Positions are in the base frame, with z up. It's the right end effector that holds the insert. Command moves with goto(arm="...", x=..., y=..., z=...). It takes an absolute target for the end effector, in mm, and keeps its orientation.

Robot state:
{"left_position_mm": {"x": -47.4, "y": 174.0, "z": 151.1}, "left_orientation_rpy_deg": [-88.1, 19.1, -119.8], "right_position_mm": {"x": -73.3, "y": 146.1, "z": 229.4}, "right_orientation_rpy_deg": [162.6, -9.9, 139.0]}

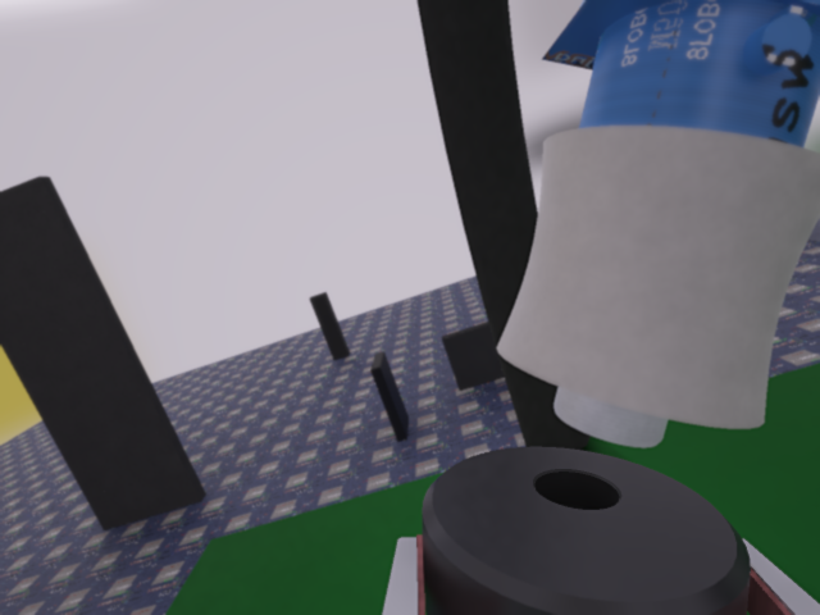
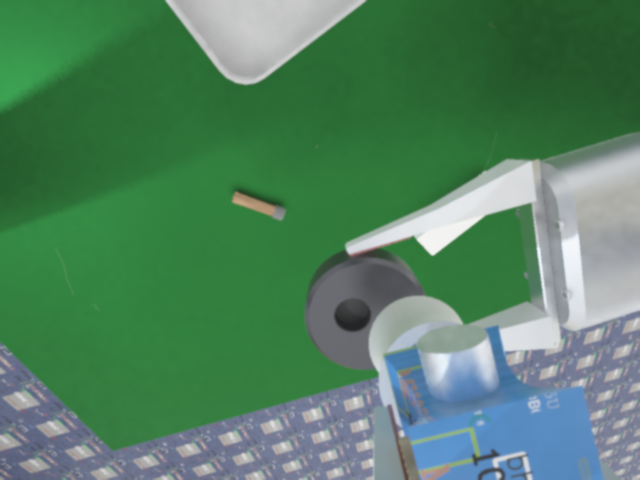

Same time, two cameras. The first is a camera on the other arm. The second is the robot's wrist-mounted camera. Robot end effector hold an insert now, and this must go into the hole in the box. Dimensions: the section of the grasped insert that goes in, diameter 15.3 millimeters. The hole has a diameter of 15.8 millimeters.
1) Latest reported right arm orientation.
[162.6, -9.9, 139.0]
